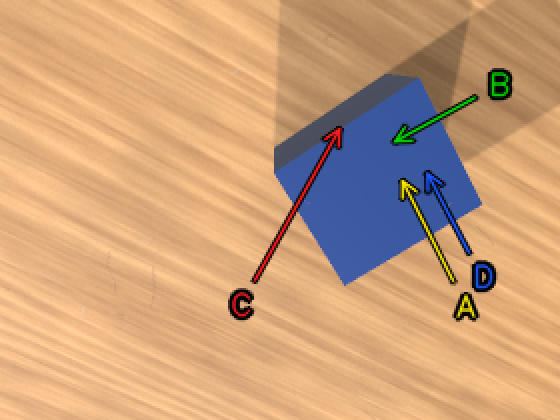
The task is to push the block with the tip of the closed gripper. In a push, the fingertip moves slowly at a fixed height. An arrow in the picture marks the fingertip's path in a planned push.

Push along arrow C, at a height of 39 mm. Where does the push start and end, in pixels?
From [254, 280] to [339, 129]

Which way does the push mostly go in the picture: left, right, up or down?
up

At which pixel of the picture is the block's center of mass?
[366, 172]

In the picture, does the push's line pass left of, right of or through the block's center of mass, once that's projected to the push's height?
Left of it

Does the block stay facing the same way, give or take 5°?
No
